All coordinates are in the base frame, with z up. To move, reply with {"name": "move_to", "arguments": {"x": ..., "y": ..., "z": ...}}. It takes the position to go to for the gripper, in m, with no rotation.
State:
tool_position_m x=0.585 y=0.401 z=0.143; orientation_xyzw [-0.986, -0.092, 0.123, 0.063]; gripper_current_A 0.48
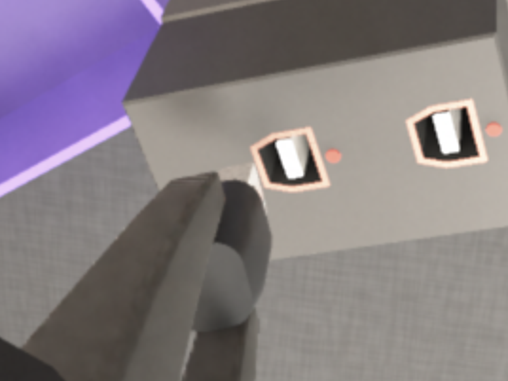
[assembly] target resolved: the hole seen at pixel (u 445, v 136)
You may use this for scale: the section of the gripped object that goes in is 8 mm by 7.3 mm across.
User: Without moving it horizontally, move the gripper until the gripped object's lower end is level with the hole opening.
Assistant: {"name": "move_to", "arguments": {"x": 0.585, "y": 0.401, "z": 0.135}}
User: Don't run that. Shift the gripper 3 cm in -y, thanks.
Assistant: {"name": "move_to", "arguments": {"x": 0.585, "y": 0.371, "z": 0.143}}
